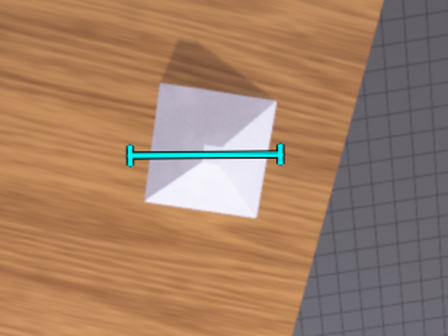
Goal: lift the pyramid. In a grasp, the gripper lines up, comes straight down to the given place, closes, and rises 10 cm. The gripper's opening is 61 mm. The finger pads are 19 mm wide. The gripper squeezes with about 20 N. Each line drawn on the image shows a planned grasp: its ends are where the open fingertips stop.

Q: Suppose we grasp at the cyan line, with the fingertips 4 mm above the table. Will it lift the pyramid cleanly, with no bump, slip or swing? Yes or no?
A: No
